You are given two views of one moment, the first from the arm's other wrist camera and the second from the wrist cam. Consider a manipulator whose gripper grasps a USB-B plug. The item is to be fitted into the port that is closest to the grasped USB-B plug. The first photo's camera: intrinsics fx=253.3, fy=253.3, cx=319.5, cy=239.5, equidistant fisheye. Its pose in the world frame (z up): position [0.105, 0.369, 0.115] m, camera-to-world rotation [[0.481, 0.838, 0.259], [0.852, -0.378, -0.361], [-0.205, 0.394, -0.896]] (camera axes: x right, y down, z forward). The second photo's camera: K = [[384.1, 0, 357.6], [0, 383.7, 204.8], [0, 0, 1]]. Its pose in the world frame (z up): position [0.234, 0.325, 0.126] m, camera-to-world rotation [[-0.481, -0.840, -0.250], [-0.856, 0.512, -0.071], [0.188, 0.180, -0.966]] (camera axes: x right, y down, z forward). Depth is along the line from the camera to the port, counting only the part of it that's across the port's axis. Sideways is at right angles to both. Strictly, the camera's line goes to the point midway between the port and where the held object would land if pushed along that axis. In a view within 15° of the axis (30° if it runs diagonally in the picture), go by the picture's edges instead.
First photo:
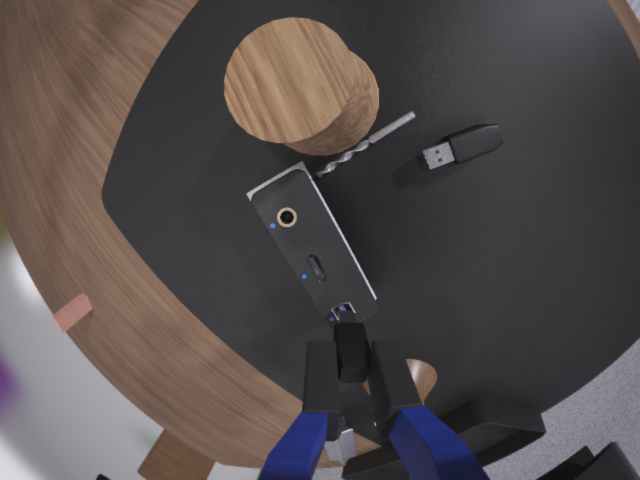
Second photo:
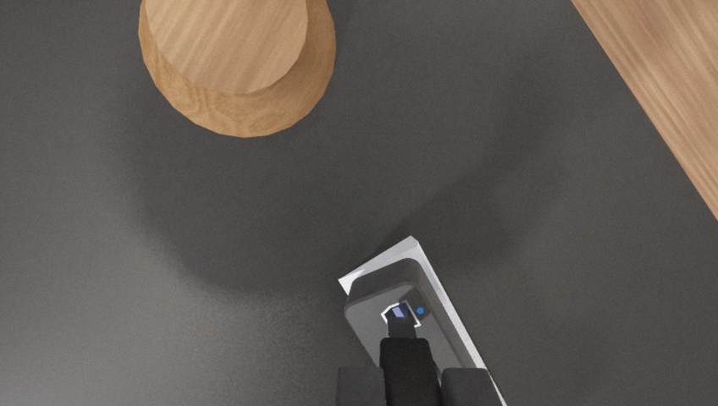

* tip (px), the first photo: (346, 317)
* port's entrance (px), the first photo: (344, 311)
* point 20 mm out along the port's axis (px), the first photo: (353, 335)
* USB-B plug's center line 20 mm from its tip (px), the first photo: (350, 345)
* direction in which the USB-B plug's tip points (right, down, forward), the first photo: [0.01, -0.29, 0.96]
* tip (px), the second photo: (399, 327)
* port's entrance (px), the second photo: (399, 317)
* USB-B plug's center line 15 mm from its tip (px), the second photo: (404, 362)
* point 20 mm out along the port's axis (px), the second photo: (397, 365)
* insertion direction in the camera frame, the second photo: [0.13, -0.35, 0.93]
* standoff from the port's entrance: 5 mm
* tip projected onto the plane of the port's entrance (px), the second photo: (399, 317)
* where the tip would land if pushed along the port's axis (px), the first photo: (344, 311)
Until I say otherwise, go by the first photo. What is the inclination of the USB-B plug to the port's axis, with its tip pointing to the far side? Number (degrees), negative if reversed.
-1
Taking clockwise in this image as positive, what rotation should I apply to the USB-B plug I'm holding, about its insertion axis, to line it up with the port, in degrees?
-29°
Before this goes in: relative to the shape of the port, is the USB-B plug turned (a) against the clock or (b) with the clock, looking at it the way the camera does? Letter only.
b
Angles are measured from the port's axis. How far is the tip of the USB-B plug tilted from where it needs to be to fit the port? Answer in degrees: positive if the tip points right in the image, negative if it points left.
+8°
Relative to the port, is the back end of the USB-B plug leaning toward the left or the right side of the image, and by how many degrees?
Toward the left side, 8 degrees
